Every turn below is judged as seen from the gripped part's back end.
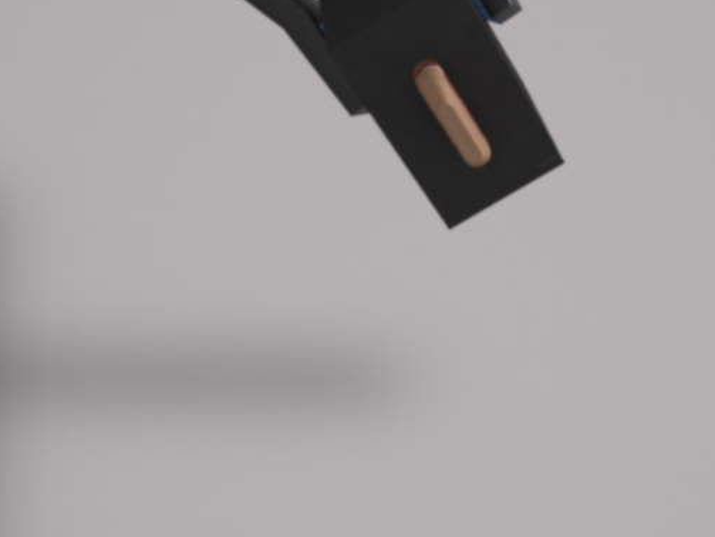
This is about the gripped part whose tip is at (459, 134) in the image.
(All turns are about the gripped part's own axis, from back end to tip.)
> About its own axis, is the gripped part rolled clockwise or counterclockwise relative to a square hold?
Counterclockwise
